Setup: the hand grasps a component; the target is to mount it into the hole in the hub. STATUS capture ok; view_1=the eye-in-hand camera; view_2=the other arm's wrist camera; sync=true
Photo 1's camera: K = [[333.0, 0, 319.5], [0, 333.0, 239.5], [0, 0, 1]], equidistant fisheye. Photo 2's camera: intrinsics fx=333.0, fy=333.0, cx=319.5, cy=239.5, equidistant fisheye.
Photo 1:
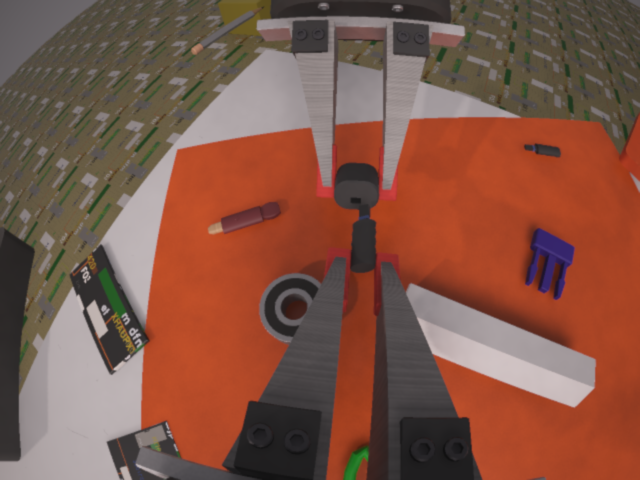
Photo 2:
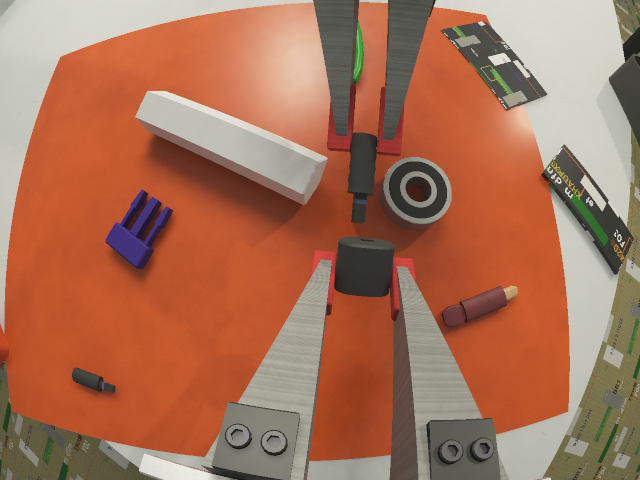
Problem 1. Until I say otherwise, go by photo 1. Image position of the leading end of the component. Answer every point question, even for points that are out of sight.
(364, 206)
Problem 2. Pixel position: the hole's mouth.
(355, 200)
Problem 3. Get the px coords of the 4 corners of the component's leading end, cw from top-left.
(359, 205), (368, 203), (370, 207), (361, 209)
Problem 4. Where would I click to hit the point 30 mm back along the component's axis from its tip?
(362, 260)
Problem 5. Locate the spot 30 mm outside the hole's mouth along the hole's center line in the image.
(353, 242)
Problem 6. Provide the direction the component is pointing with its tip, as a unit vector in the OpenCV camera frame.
[0.11, -0.76, 0.64]
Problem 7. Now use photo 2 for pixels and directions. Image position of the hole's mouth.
(367, 240)
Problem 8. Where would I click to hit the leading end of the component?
(357, 222)
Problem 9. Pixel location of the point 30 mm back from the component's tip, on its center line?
(364, 144)
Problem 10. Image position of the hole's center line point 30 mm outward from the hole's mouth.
(374, 160)
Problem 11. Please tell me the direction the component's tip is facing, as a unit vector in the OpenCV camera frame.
[-0.09, 1.00, 0.03]
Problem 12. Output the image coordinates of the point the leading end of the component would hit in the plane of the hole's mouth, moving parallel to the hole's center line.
(356, 240)
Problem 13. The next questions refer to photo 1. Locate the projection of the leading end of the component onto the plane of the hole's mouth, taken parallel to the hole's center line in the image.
(364, 198)
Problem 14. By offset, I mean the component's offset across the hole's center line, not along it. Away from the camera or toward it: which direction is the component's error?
Toward the camera.
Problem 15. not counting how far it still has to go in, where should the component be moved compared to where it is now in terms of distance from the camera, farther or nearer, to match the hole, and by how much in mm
farther, 1.1 mm
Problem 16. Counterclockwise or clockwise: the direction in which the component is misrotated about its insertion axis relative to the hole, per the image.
counterclockwise
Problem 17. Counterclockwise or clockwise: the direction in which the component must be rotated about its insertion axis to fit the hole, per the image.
clockwise
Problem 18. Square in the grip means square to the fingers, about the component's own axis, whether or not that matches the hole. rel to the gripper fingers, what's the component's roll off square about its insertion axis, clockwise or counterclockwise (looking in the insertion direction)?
counterclockwise
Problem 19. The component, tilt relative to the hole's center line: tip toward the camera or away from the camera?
toward
